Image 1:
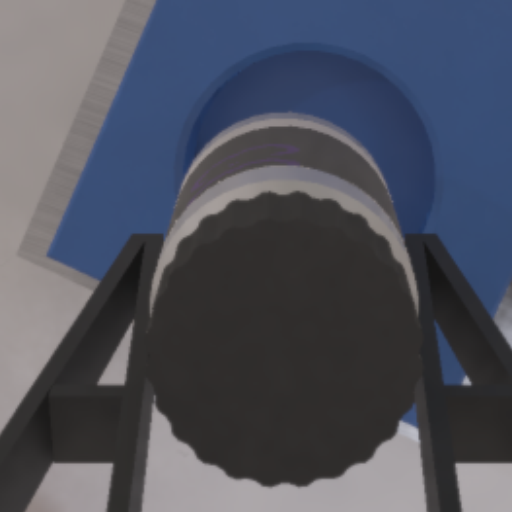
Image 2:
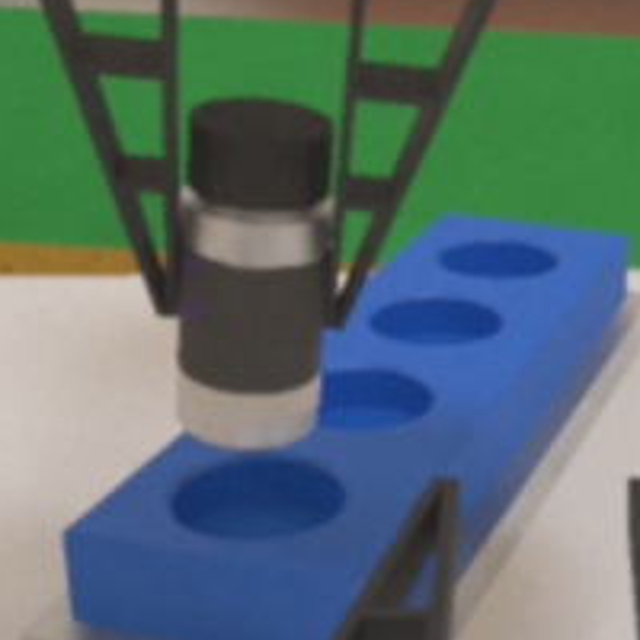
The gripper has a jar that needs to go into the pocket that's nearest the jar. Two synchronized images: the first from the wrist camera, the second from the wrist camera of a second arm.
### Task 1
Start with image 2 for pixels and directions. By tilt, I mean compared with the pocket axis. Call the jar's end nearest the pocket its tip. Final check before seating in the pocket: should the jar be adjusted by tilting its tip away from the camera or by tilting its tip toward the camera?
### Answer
It should be adjusted by tilting its tip 4° toward the camera.
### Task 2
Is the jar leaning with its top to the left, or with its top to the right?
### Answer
Top to the right
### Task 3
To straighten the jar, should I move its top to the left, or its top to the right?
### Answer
Top to the left
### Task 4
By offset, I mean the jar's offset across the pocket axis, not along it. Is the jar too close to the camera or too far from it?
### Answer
Too close
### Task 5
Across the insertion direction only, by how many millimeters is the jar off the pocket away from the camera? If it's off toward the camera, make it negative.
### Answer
-2.2 mm
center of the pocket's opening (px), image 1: (307, 178)
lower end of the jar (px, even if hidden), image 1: (284, 214)
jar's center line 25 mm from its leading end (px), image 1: (284, 264)
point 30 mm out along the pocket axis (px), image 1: (284, 214)
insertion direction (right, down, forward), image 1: [0.10, -0.11, 0.99]
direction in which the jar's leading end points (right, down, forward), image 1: [0.00, -0.16, 0.99]
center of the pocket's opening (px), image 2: (259, 493)
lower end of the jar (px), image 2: (246, 422)
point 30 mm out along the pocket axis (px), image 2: (250, 348)
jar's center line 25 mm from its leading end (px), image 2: (252, 299)
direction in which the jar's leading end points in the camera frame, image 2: [-0.14, 0.88, 0.45]
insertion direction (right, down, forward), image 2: [-0.03, 0.91, 0.42]
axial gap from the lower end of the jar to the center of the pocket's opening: 16.2 mm
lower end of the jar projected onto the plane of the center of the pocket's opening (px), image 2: (250, 499)
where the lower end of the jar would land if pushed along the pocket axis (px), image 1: (296, 195)
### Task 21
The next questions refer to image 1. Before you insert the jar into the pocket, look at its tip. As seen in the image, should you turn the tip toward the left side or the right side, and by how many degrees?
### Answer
The right side, 6 degrees
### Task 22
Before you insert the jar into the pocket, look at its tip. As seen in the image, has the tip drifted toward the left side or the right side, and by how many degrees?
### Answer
The left side, 6 degrees
